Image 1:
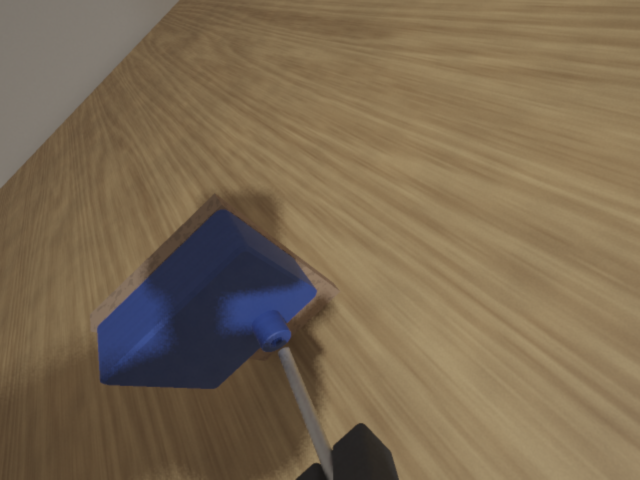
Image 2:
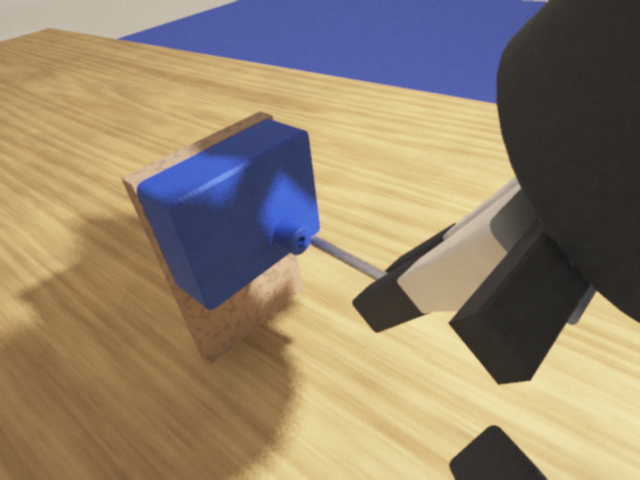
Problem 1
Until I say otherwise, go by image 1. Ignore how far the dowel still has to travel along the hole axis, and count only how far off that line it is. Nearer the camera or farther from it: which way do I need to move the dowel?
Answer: Farther from it.
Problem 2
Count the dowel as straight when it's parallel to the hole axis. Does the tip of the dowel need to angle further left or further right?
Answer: Further left
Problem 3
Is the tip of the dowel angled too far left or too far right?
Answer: Too far right
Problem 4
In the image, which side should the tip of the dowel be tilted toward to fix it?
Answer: Left
